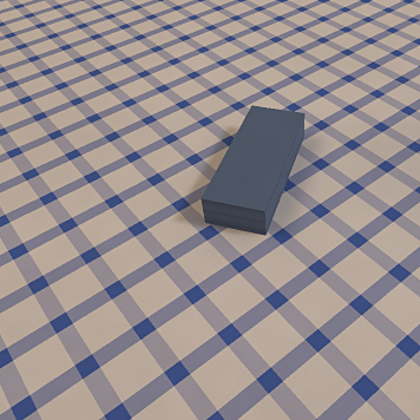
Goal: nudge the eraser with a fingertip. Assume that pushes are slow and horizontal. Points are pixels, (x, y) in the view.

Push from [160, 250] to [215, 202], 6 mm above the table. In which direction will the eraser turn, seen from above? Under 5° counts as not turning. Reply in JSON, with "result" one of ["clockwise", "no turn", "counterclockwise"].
{"result": "no turn"}
